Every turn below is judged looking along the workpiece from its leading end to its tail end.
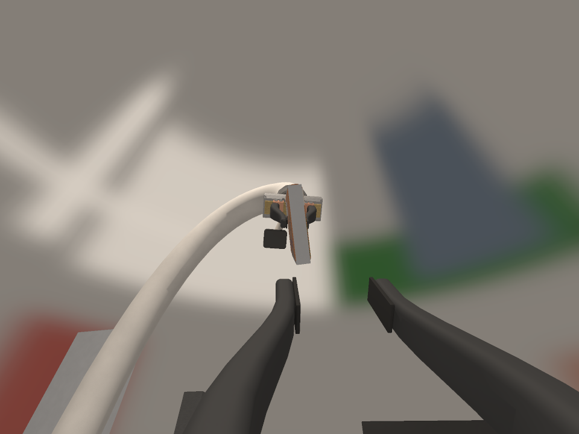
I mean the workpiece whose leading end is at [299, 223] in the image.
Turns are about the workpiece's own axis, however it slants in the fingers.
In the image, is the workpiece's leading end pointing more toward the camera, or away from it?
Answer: Toward
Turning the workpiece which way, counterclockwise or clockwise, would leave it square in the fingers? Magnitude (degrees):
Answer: Clockwise, 10 degrees
